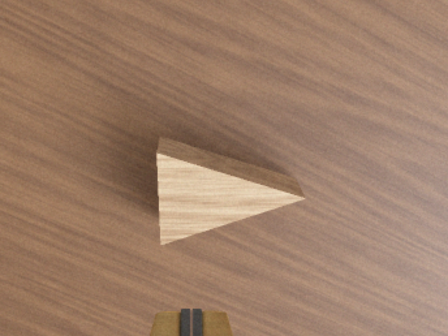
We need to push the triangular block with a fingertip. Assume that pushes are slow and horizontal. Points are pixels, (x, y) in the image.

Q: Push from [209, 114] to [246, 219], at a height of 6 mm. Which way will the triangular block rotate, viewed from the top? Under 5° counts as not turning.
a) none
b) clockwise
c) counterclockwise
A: b
